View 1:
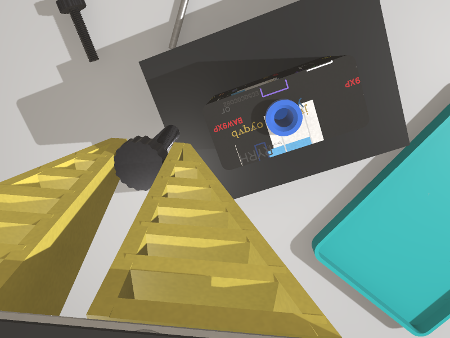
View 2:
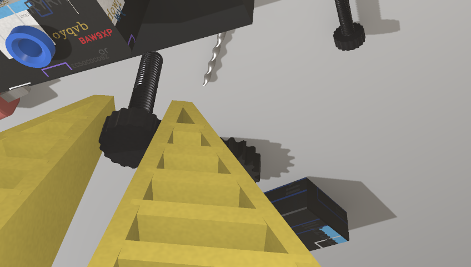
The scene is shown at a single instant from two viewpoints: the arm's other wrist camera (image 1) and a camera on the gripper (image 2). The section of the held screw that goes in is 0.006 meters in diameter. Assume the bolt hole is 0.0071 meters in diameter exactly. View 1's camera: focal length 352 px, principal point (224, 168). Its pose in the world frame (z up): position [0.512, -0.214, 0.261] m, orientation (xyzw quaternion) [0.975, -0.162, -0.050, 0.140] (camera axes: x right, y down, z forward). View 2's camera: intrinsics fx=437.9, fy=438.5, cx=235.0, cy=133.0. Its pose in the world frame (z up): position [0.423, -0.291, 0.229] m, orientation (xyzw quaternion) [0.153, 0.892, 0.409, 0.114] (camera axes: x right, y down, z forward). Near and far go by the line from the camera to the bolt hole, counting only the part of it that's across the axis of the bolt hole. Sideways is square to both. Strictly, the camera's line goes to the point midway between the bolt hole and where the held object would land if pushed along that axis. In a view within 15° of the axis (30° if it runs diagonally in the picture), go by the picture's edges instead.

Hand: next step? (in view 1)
Tilt the held screw's tail end 4.5° to the right and 5.0° toward the top of the picture, pivoting on its tip. Shift the held screw 40.2 mm to the right and 4.3 mm toward the top of the picture. Then slide it straight in.
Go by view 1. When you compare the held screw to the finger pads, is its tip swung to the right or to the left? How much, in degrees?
4.1° right
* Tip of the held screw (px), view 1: (171, 132)
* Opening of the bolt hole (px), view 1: (284, 118)
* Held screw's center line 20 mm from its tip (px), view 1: (154, 150)
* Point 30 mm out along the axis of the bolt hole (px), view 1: (295, 134)
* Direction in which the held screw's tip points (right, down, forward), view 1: [0.13, -0.37, 0.92]
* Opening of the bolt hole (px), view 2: (28, 51)
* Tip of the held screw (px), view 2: (152, 58)
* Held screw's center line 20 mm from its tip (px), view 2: (141, 107)
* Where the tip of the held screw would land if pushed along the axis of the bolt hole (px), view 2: (157, 42)
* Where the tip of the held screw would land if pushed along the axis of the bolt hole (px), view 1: (175, 128)
